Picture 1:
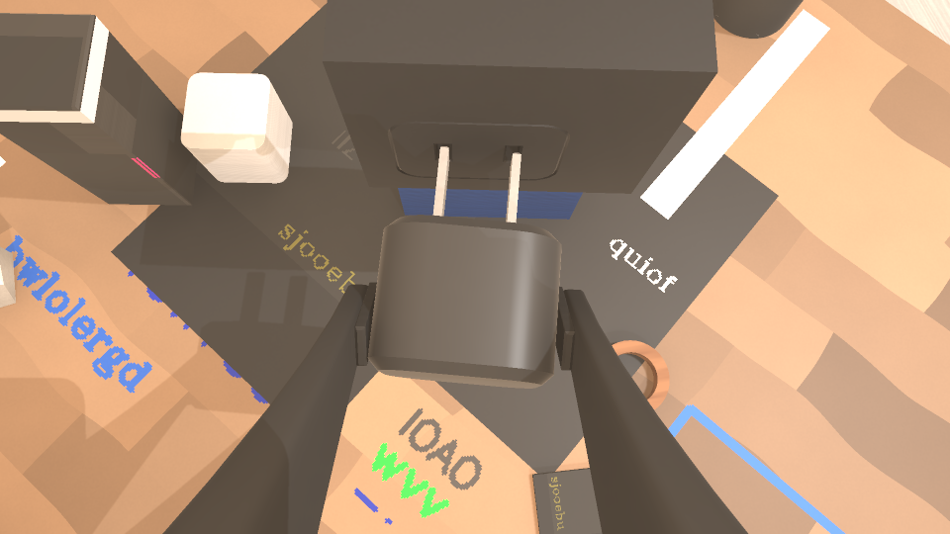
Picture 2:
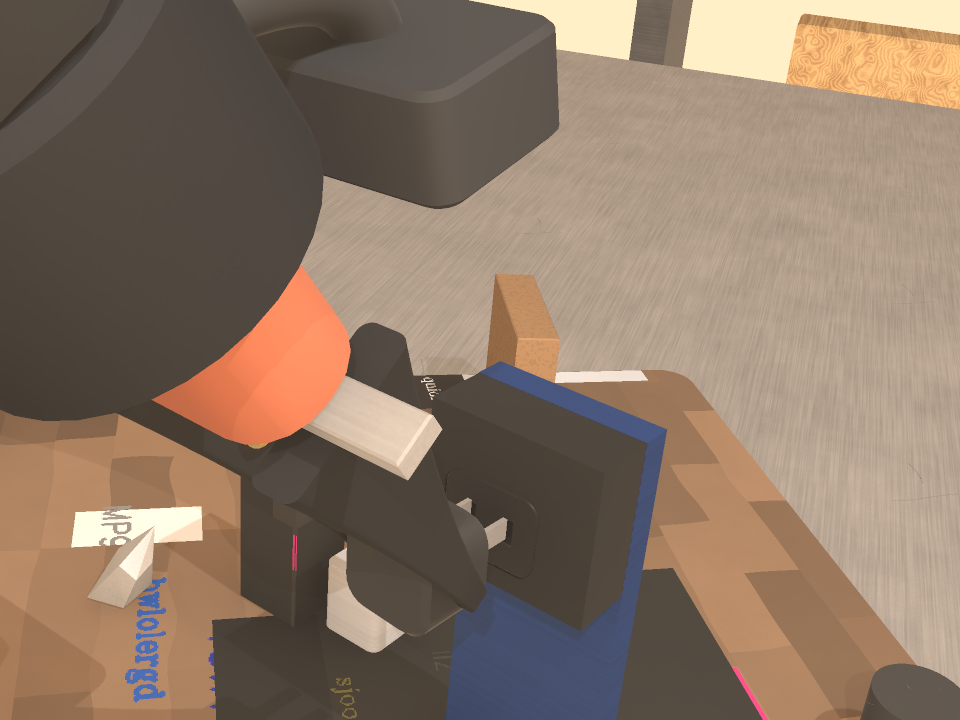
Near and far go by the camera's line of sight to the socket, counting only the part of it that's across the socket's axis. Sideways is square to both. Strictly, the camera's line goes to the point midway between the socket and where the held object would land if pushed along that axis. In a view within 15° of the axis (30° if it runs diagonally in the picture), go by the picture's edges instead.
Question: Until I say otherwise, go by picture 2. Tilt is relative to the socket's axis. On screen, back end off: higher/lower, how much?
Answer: Higher, 2°
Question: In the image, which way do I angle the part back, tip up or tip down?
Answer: Tip up
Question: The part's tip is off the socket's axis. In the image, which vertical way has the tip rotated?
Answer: Down
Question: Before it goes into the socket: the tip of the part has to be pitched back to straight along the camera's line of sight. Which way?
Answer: Away from the lens
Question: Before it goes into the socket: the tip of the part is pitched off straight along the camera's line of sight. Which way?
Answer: Toward the lens
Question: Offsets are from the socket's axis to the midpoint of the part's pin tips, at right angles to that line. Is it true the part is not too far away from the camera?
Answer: Yes
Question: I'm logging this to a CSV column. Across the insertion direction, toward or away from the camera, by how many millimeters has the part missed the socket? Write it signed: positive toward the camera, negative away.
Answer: 2.5
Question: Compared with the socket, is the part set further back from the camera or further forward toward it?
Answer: Further forward
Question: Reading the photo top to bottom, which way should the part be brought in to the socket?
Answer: Toward the bottom
